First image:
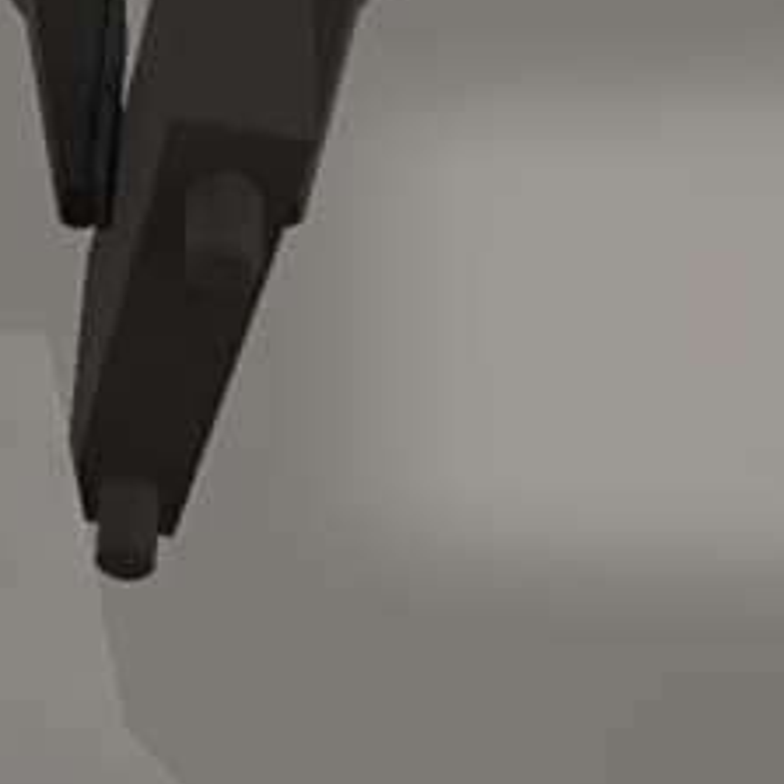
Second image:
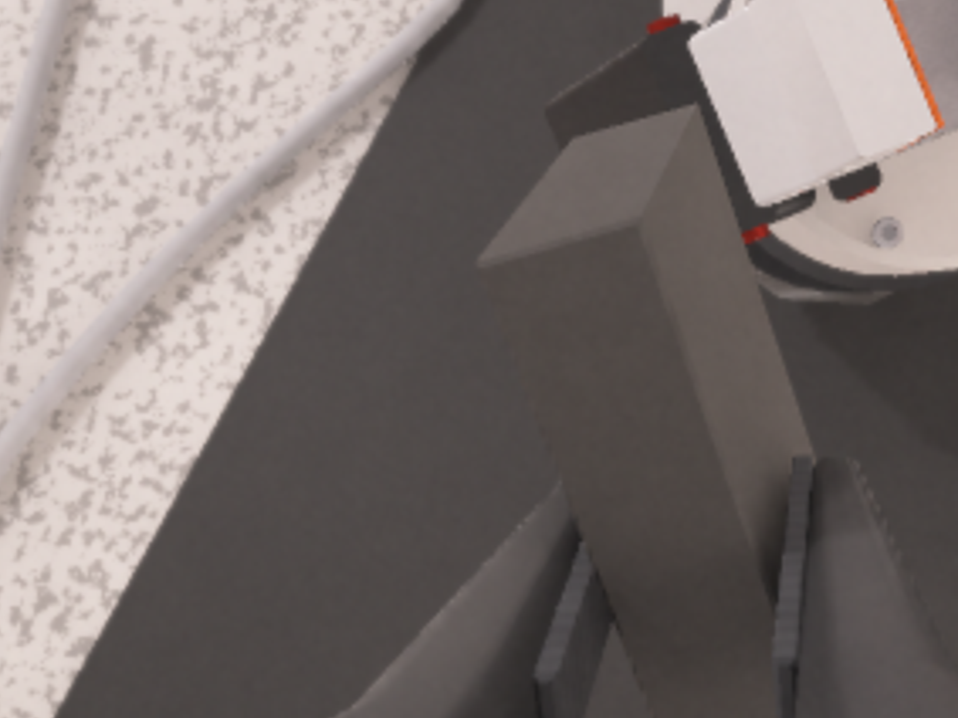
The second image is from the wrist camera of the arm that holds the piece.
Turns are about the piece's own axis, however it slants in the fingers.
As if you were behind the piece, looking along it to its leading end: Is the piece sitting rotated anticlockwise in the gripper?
yes
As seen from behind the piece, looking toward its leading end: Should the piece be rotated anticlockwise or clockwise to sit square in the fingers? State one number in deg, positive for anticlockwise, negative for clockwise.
-13.4
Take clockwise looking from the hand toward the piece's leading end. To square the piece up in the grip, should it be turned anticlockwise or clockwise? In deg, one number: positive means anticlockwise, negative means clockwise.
-13.4
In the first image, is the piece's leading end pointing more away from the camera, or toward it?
toward
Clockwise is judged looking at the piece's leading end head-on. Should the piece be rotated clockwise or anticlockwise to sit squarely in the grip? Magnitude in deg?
anticlockwise, 13.4°
